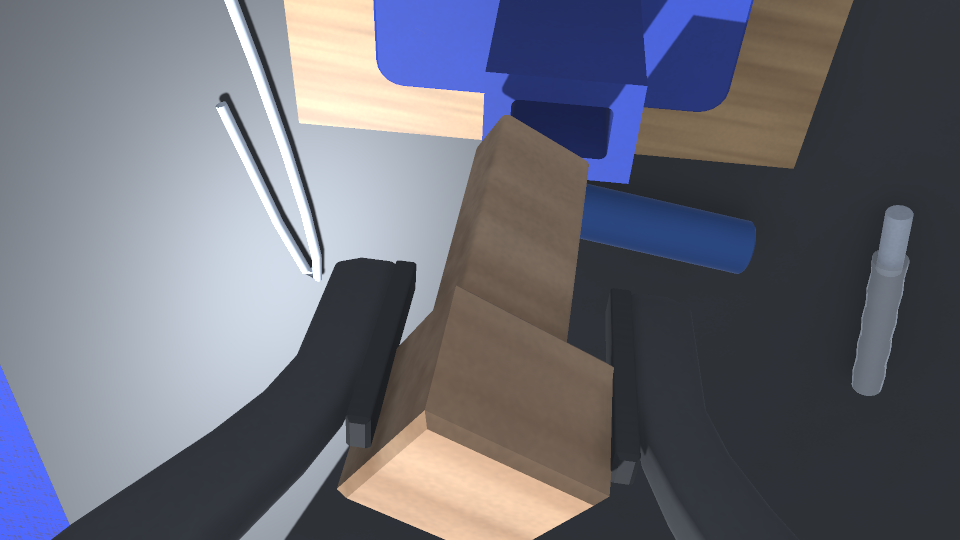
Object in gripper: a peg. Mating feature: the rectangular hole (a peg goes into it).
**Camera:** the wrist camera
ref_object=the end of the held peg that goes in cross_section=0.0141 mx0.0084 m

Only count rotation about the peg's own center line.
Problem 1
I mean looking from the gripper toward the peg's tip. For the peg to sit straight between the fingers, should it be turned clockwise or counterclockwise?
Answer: Counterclockwise
